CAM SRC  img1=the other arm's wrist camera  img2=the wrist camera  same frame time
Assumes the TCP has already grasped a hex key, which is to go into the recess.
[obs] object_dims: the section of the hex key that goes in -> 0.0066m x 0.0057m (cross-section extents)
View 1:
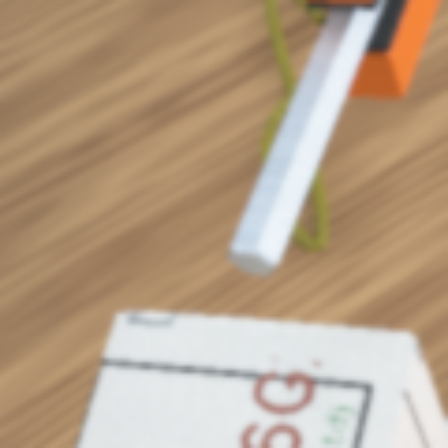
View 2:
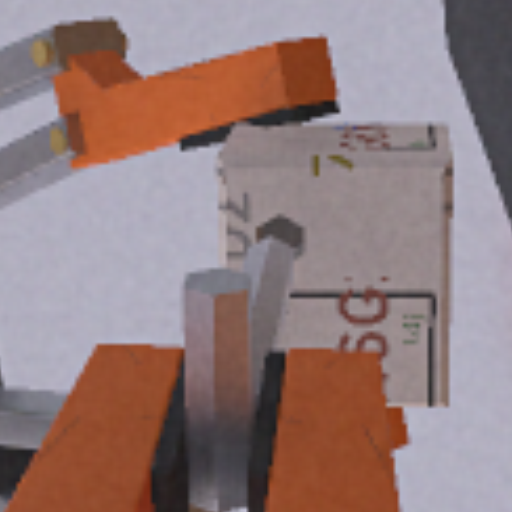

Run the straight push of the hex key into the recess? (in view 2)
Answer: No. Tilt the hex key's tail end 6 degrees closer to the camera, pivoting on its leading end. Then guide it straight in.
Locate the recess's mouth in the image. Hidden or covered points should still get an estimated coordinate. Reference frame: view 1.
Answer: (231, 347)
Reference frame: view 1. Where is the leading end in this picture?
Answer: (250, 263)
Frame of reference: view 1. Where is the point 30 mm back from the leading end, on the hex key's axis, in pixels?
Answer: (331, 66)
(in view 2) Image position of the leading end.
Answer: (271, 259)
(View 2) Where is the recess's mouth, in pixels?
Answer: (280, 240)
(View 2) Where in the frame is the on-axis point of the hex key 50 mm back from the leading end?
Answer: (223, 456)
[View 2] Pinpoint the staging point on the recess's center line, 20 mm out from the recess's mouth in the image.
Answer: (268, 284)
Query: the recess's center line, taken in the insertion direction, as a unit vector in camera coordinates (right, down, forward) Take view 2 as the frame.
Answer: [0.00, -0.36, 0.93]
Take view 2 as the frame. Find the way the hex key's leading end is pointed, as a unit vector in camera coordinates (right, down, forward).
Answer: [0.02, -0.46, 0.89]
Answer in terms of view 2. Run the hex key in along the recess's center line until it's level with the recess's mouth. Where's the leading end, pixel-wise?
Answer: (278, 237)
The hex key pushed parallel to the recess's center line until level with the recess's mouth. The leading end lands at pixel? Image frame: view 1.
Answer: (226, 346)
